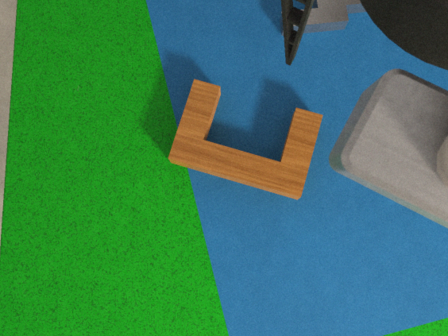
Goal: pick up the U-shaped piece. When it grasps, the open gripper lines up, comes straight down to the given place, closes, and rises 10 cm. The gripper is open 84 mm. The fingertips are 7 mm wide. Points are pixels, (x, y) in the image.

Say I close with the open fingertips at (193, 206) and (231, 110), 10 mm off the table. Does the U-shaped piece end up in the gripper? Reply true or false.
true
